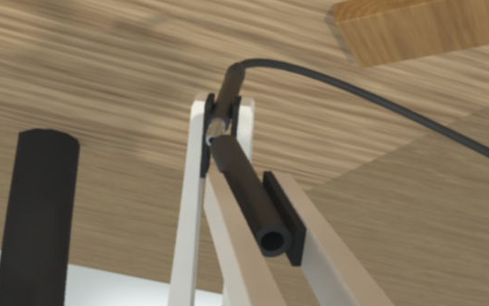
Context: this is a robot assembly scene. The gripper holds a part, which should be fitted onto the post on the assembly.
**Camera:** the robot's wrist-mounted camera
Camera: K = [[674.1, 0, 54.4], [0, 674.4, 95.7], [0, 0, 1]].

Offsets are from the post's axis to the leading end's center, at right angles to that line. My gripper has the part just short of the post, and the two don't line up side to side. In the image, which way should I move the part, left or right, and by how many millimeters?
Left, 3.6 mm

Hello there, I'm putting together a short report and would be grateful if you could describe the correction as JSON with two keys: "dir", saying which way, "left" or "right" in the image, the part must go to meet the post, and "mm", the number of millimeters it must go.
{"dir": "left", "mm": 3.6}

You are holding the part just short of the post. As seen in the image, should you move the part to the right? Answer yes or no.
No

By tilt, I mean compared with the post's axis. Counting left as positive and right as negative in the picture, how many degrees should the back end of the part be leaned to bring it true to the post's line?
19°
